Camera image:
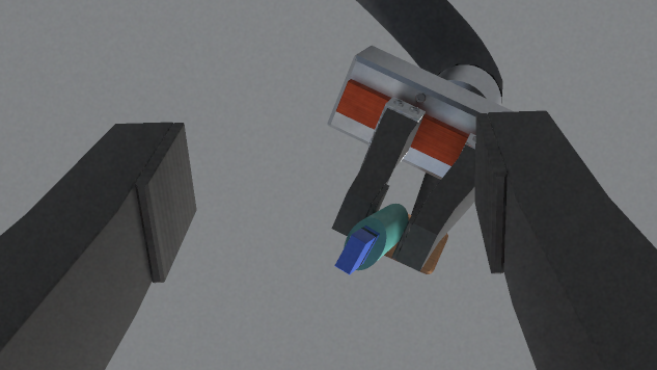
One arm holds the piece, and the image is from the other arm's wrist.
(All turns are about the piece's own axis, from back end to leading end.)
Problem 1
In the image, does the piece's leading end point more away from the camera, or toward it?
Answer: toward
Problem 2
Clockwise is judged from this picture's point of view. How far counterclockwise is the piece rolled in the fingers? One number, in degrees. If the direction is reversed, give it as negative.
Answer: -4
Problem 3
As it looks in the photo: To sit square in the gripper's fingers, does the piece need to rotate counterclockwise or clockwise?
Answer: counterclockwise
